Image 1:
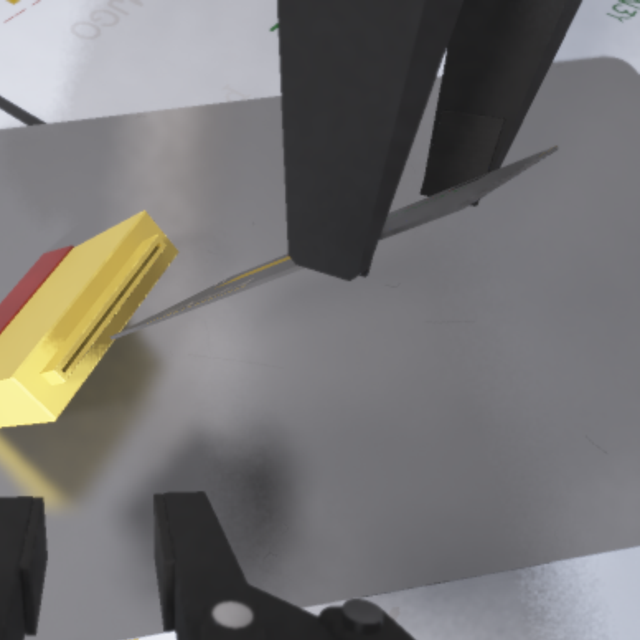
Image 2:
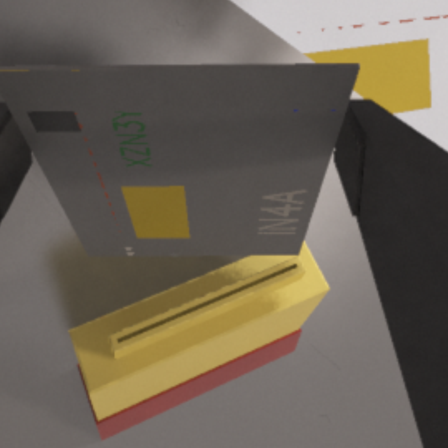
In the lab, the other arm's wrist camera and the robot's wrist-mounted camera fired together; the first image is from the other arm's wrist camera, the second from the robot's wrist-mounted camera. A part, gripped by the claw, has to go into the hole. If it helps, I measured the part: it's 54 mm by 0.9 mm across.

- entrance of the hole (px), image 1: (114, 303)
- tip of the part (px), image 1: (177, 305)
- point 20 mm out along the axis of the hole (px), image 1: (156, 288)
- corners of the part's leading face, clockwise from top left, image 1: (113, 335), (229, 277), (230, 280), (114, 338)
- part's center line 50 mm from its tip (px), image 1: (336, 243)
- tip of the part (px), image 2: (193, 254)
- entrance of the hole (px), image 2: (211, 301)
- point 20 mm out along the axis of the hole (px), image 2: (218, 277)
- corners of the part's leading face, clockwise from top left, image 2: (94, 253), (293, 252), (293, 255), (93, 256)
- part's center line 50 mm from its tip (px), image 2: (184, 171)
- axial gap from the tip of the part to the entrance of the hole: 18 mm
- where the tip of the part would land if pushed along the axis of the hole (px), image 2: (189, 277)
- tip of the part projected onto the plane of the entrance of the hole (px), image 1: (138, 317)
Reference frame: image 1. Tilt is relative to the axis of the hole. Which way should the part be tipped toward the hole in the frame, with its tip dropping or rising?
rising
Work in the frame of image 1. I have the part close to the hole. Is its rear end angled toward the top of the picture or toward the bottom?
Top
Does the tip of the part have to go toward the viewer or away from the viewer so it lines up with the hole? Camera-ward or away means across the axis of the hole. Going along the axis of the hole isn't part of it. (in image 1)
toward
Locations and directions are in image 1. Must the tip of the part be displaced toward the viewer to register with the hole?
yes
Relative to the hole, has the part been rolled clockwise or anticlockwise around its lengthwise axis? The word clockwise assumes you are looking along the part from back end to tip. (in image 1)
clockwise
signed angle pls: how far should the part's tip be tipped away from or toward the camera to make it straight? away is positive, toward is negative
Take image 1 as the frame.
+6°
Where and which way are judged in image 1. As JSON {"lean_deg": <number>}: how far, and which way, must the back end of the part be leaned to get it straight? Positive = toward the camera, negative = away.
{"lean_deg": 6}
